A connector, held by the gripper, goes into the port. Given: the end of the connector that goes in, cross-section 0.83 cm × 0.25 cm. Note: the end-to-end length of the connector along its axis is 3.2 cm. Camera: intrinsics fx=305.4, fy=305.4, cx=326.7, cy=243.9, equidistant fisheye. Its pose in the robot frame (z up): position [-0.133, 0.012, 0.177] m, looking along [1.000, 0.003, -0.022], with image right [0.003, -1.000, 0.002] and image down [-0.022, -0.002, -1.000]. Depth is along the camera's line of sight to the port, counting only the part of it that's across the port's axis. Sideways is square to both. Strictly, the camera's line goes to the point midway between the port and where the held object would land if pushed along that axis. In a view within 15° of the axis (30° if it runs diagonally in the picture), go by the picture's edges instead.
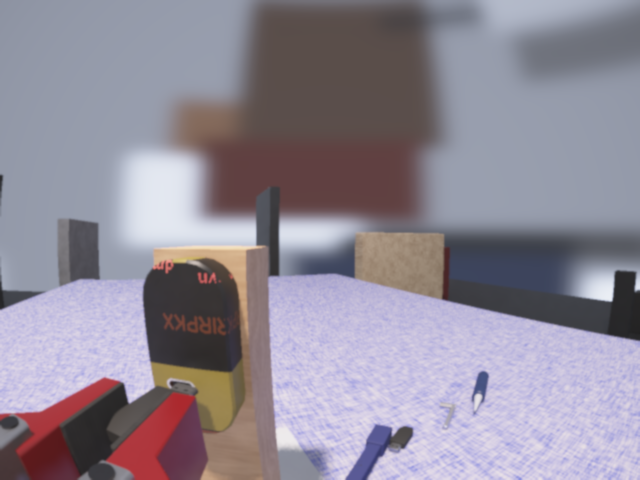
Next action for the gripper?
Tilt the connector's tail end 6 degrees right and 6 degrees towards the camera, pivoting on its tip. Move the connector 2.0 mm left and 3.2 mm away from the camera. Then guide it straight in.
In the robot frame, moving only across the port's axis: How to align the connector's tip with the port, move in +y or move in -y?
+y
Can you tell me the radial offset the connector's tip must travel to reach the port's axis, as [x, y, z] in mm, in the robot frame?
[0.0, 3.7, -0.9]
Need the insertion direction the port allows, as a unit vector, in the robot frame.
[1.00, -0.01, 0.00]
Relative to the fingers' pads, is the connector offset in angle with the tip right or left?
right
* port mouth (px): x=180, y=385
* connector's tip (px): x=187, y=388
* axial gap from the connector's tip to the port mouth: 2.4 mm
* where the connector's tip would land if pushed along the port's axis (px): x=190, y=384
